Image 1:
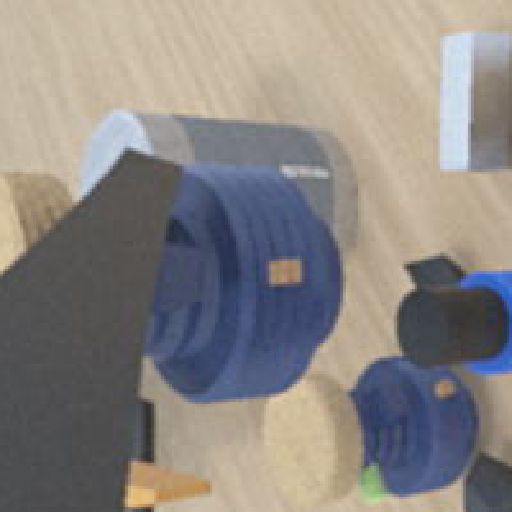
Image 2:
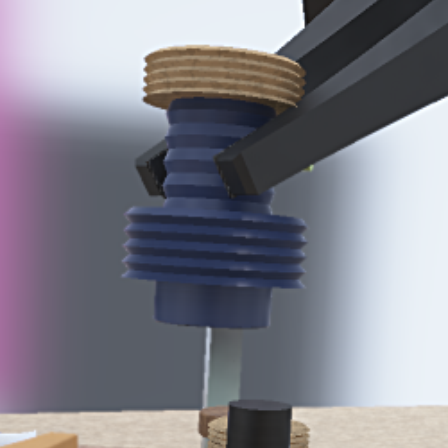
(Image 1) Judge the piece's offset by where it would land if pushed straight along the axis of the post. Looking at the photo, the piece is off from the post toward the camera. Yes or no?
No

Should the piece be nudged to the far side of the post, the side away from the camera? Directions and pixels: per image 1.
No

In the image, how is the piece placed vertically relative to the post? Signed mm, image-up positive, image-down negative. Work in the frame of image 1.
+10.9 mm
